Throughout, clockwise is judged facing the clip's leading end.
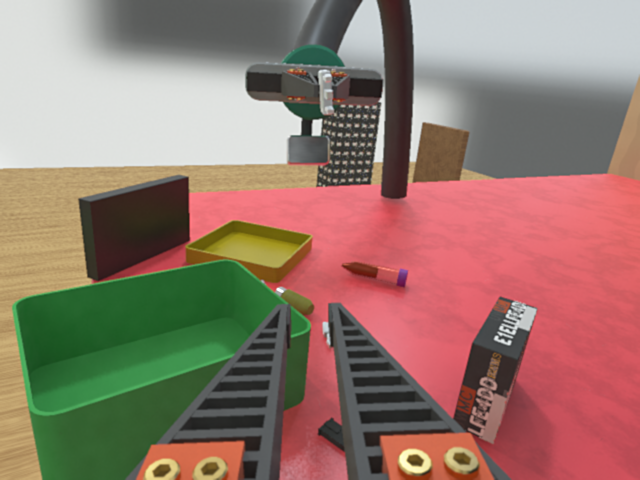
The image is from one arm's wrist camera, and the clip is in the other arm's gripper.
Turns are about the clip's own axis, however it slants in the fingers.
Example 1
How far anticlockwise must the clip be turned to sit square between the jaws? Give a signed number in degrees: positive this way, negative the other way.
-7.0
